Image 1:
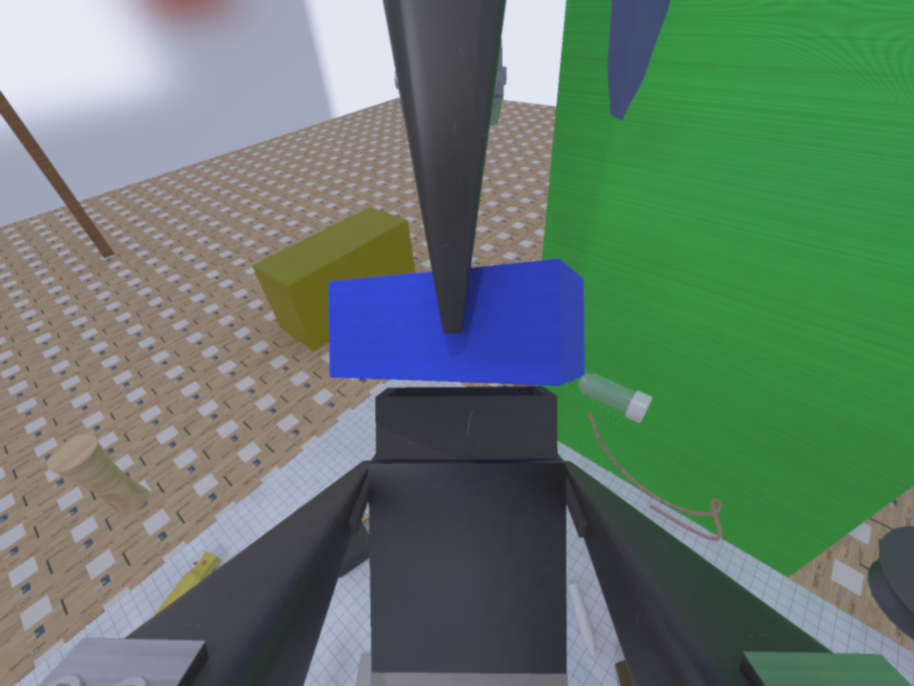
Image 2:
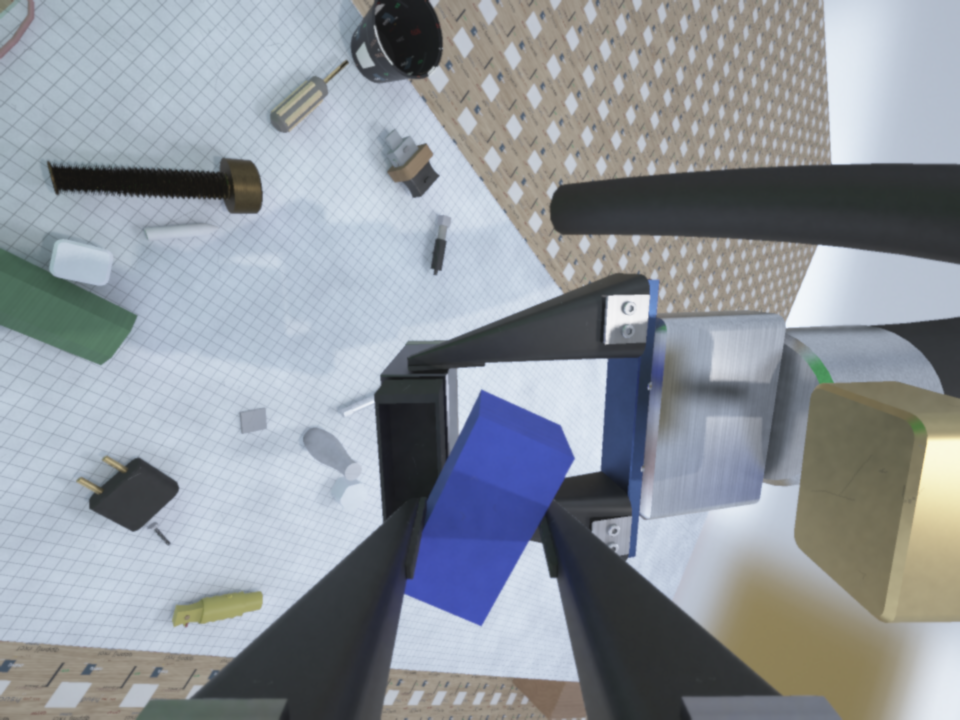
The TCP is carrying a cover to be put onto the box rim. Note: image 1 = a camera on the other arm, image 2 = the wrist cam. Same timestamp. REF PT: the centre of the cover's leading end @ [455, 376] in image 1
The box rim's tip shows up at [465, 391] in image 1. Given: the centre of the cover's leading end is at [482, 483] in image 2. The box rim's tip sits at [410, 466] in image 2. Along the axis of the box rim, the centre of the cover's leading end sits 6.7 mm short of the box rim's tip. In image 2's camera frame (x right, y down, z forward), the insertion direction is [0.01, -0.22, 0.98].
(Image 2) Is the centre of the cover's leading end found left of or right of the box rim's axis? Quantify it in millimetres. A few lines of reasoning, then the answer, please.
Leading end at [482, 483], box rim at [410, 466]
Gap along the axis ≈ 6.7 mm
Pushed straight on, it lands at [481, 472]
Its miss has a component of 71.9 px right
Scale that way ≈ 3.13 px/mm
Offset = 71.9 / 3.13 = 23.0 mm
So: right, 23.0 mm

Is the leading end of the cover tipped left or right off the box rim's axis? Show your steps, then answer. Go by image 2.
Leading end at [482, 483]
20 mm back along its center line: [480, 521]
If it were straight, that would be at [483, 521]
The difference has a component of 2.4 px left
At about 3.83 px/mm, that's 2.4 / 3.83 = 0.6 mm
Its back end leans asin(0.6 / 20) = 2° that way, so its leading end points right
So: right

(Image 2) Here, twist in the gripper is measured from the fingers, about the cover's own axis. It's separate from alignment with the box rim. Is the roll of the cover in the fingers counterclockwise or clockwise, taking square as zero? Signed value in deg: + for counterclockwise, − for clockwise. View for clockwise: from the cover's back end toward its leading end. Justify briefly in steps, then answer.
Across its leading end, its midline runs from [443, 466] to [520, 499]
Square in the fingers, that would run from [440, 483] to [524, 483]
So it's rolled about 26° clockwise
So: -26

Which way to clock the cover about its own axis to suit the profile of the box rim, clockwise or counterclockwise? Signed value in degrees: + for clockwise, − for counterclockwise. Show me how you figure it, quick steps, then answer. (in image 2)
Across its leading end, its midline runs from [443, 466] to [520, 499]
Matched to the box rim, that would run from [440, 483] to [524, 483]
So it's rolled about 26° clockwise
So: -26
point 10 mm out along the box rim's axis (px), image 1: [464, 356]
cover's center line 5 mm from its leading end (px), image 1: [455, 355]
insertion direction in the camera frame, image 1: [0.01, 1.00, 0.02]
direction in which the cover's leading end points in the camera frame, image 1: [0.01, 1.00, -0.01]
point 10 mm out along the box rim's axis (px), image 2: [405, 482]
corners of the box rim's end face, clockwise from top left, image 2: [373, 394], [438, 393], [443, 533], [383, 534]
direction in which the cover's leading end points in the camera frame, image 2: [0.04, -0.22, 0.98]
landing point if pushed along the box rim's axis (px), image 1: [456, 405]
